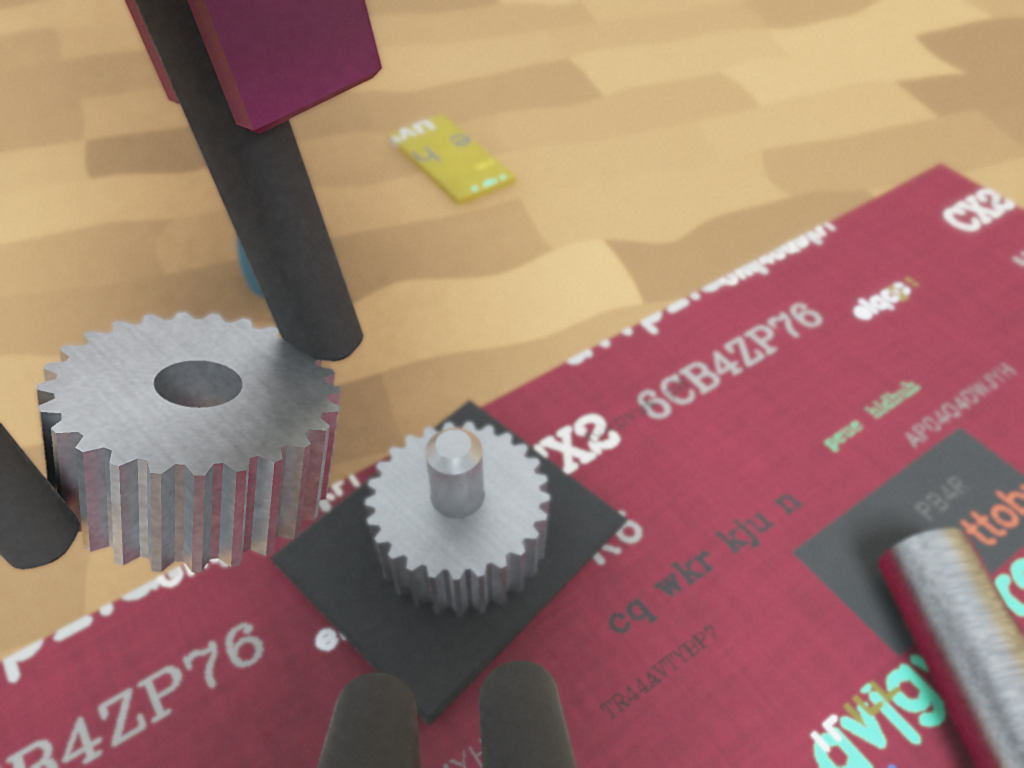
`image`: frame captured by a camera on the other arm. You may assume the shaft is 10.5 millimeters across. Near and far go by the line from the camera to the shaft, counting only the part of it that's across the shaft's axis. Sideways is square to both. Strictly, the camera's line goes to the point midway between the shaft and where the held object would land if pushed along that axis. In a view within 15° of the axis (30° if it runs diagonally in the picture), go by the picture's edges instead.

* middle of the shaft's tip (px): (453, 444)
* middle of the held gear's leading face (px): (196, 475)
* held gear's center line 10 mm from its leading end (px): (198, 418)
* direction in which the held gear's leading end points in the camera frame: [-0.23, 0.82, 0.52]
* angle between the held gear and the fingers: 23°
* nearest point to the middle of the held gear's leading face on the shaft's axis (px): (445, 356)
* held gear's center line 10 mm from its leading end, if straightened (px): (173, 432)
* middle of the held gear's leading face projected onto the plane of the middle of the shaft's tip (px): (239, 556)
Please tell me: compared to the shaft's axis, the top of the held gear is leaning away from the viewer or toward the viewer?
away
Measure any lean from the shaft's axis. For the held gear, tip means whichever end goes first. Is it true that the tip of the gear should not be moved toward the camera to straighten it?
Yes
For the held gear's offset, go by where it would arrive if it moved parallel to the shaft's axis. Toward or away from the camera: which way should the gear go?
Away from the camera
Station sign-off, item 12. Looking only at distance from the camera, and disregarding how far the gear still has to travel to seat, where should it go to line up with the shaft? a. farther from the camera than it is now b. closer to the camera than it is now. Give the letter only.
a
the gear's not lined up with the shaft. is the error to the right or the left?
to the left
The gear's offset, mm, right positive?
-39 mm
